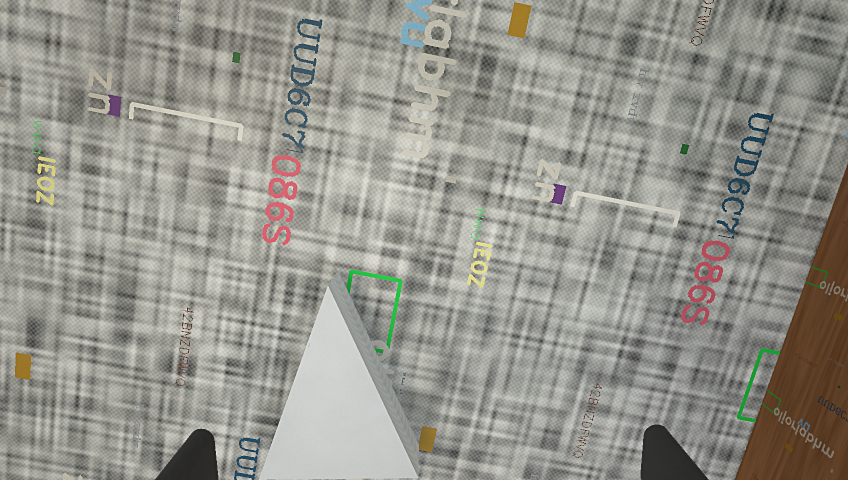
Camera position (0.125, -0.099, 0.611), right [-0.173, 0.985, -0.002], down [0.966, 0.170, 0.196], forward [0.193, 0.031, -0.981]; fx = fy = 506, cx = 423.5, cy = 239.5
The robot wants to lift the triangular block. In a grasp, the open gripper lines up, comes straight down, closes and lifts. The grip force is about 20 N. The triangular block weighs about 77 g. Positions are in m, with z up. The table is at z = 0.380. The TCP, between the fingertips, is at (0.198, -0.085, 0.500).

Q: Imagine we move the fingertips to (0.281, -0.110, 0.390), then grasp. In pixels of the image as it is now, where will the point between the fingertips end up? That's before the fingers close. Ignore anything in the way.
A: (347, 457)

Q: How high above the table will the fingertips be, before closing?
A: 0.010 m

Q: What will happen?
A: It's held firmly, and lifts cleanly.

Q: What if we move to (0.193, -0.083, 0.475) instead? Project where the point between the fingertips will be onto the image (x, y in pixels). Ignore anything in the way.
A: (438, 385)

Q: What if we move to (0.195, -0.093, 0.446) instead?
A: (408, 346)

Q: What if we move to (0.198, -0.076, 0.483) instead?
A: (460, 421)

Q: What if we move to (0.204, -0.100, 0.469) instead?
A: (377, 402)

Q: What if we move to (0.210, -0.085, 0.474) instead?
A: (421, 435)

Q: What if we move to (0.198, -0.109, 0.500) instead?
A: (334, 439)

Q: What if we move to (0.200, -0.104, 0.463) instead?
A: (368, 376)
